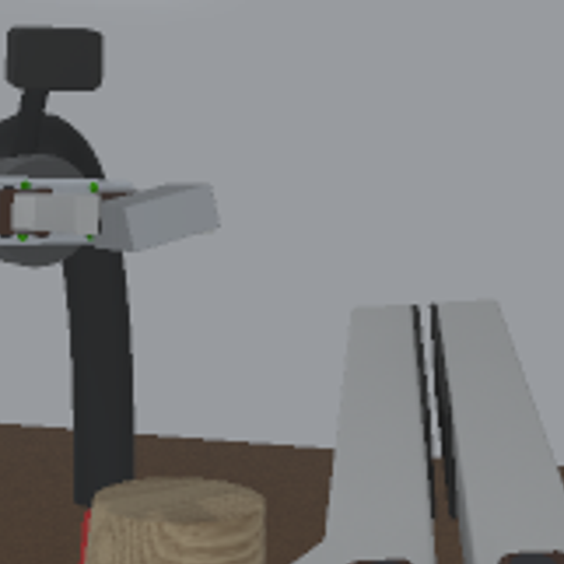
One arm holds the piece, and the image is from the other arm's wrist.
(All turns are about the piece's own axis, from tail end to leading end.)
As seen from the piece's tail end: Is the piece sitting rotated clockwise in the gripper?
Yes
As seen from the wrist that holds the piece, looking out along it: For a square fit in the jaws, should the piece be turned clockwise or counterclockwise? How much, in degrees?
16 degrees counterclockwise
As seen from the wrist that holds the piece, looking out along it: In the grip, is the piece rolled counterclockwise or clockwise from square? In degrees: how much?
16 degrees clockwise
